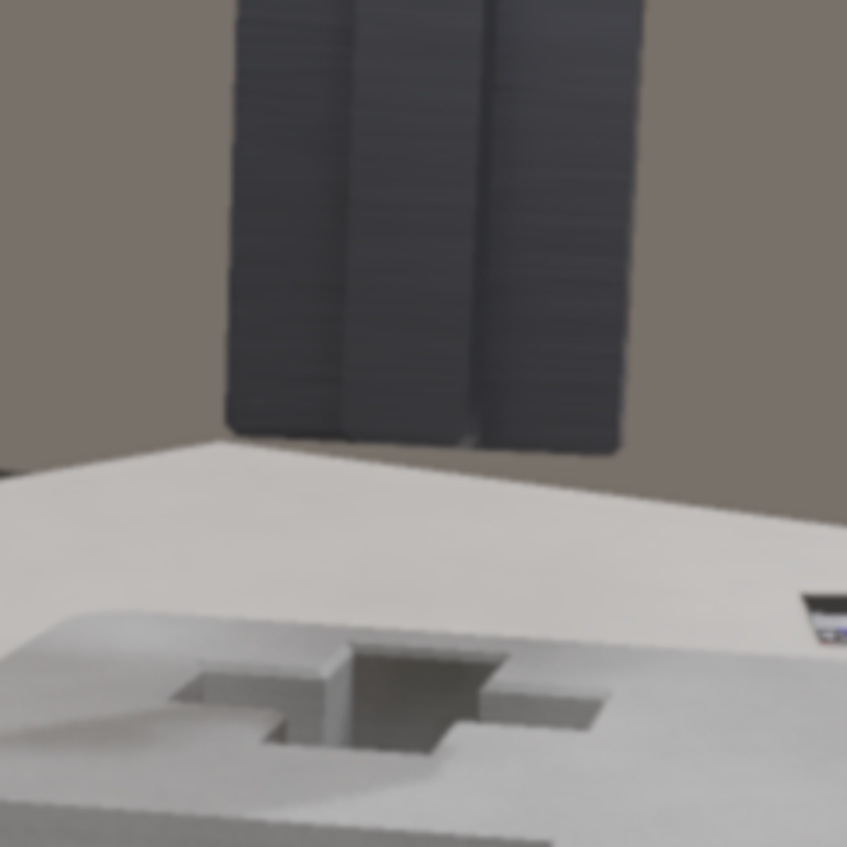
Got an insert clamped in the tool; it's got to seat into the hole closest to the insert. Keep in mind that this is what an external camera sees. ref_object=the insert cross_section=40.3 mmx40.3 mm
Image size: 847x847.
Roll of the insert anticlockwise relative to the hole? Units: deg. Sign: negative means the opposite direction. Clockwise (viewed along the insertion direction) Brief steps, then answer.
Across its tip, its midline runs from [246, 438] to [609, 457]
Matched to the hole, that would run from [249, 438] to [608, 457]
So it's rolled about 4° anticlockwise
Answer: 4
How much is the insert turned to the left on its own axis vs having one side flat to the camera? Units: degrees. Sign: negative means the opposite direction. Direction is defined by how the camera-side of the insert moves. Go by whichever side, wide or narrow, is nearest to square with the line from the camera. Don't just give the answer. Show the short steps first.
Across its tip, its midline runs from [246, 438] to [609, 457]
Square to the camera, that would run from [243, 438] to [609, 457]
So it's rolled about 7° to the left
Answer: 7
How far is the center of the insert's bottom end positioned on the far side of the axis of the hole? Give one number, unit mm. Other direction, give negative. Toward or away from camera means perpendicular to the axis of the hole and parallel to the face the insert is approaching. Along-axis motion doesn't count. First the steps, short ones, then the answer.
Tip at [427, 447], hole at [385, 694]
Gap along the axis ≈ 28.3 mm
Pushed straight in, it lands at [422, 711]
Its miss has a component of 16.4 px nearer to the camera
Scale that way ≈ 2.23 px/mm
Offset = 16.4 / 2.23 = 7.4 mm
Answer: -7.4
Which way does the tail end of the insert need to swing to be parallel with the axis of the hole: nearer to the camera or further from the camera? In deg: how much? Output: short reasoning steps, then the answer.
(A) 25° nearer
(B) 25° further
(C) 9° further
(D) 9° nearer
If it were straight, the insert would be seen about 81° from end-on
It's seen about 90° from end-on
Its tail end leans 90 - 81 = 9° further from the camera, so its tip points nearer to the camera
Answer: D
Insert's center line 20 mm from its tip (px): [435, 251]
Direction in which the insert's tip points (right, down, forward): [-0.05, 0.99, 0.13]
